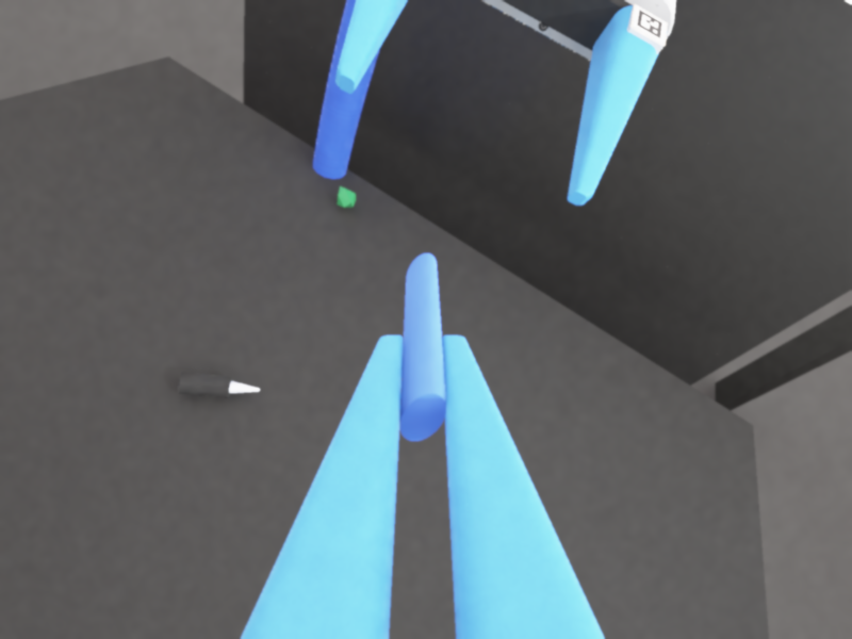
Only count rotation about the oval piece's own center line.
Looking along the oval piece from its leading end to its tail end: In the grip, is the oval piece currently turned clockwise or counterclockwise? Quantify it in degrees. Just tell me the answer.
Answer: Counterclockwise, 21°
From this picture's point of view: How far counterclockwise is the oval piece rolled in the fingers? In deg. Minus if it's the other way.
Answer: -21
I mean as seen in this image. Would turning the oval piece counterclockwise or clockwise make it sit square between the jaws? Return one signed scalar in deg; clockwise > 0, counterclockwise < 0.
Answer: -21
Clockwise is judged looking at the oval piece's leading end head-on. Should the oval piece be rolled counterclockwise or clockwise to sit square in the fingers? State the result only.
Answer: Clockwise
